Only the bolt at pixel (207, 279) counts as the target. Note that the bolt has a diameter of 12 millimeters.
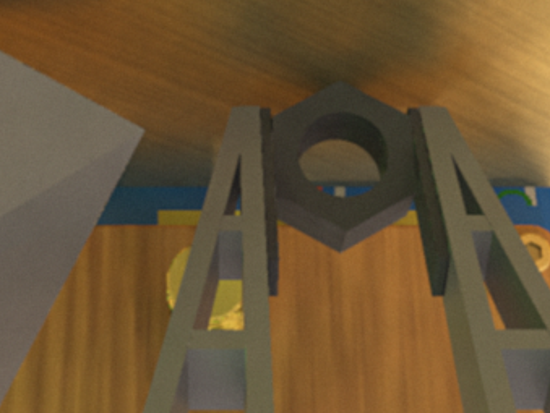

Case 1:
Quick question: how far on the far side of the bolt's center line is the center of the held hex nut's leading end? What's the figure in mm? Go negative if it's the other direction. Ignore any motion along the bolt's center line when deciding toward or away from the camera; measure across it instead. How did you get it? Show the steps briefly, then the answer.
Leading end at (336, 179), bolt at (207, 279)
Gap along the axis ≈ 1.5 mm
Pushed straight on, it lands at (336, 183)
Its miss has a component of 112.6 px farther from the camera
Scale that way ≈ 6.68 px/mm
Offset = 112.6 / 6.68 = 16.9 mm
Answer: 16.9
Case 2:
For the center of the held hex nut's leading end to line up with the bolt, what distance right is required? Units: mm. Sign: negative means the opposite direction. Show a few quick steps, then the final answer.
Leading end at (336, 179), bolt at (207, 279)
Gap along the axis ≈ 1.5 mm
Pushed straight on, it lands at (336, 183)
Its miss has a component of 114.6 px right
Scale that way ≈ 7.02 px/mm
Offset = 114.6 / 7.02 = 16.3 mm
Answer: -16.3
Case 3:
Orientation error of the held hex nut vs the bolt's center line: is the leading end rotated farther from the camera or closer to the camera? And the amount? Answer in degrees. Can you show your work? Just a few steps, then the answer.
If it were straight, the held hex nut would be seen about 21° from end-on
It's seen about 21° from end-on
Its back end leans 21 - 21 = 0°
Answer: 0°
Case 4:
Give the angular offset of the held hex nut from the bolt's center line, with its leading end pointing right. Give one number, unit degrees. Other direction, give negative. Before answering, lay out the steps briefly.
Leading end at (336, 179)
10 mm back along its center line: (343, 154)
If it were straight, that would be at (343, 154)
The difference has a component of 0.0 px right
At about 7.35 px/mm, that's 0.0 / 7.35 = 0.0 mm
Its back end leans asin(0.0 / 10) = 0° that way
Answer: 0
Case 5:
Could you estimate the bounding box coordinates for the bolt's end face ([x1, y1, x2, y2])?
[167, 240, 248, 319]
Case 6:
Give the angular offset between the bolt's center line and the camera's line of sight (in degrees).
16
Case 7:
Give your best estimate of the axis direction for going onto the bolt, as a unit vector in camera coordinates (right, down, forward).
[0.00, 0.42, 0.91]
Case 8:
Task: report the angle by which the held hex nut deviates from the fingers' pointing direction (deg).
61
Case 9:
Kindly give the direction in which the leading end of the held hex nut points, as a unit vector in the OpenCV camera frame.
[0.00, 0.42, 0.91]
